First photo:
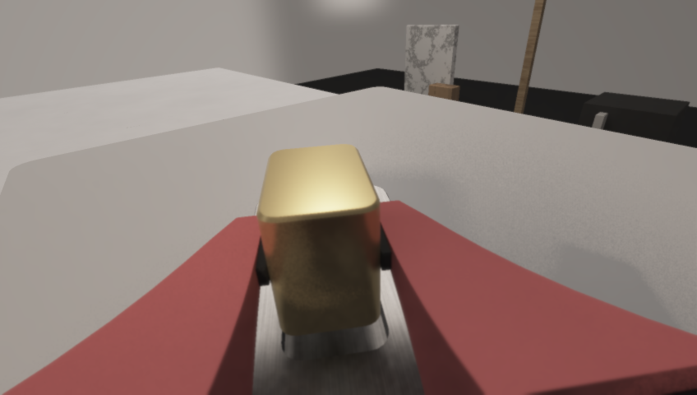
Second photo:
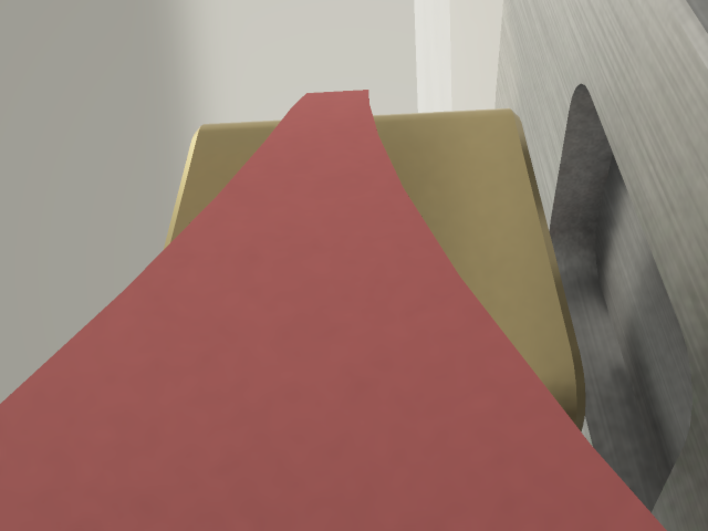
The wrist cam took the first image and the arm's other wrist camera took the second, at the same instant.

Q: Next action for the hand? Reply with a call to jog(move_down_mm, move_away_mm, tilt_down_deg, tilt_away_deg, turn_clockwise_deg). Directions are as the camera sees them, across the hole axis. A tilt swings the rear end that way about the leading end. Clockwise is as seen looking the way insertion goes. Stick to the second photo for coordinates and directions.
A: jog(-0.5, -0.7, 0, 0, 0)
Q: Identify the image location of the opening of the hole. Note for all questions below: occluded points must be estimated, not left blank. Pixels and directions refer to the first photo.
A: [330, 293]
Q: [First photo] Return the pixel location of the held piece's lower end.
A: [326, 277]
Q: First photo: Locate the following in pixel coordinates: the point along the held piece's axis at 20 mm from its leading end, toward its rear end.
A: [320, 222]
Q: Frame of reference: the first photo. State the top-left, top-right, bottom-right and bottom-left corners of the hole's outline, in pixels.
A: [285, 255], [365, 245], [394, 347], [280, 364]
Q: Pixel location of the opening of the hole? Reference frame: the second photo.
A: [599, 301]
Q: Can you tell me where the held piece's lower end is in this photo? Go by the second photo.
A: [532, 309]
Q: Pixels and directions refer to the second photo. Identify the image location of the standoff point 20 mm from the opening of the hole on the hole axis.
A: [402, 309]
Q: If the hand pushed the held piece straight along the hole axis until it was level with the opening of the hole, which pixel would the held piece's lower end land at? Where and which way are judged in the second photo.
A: [597, 306]
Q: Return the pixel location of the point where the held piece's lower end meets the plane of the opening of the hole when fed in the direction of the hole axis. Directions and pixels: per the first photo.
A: [328, 293]
